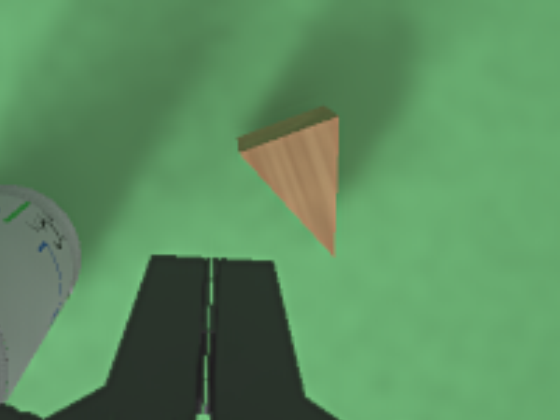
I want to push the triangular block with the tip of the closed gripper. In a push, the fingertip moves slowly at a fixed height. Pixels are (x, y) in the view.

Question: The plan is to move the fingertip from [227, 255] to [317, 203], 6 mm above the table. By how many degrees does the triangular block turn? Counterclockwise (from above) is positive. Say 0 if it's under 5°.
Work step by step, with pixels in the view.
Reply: In the view, it goes mostly right.
The center of mass is at [298, 166]. Projected to the push's height, it's at [295, 160].
The push's line passes below the center of mass.
Pushing right, below the center of mass, turns it counterclockwise.
Answer: 38
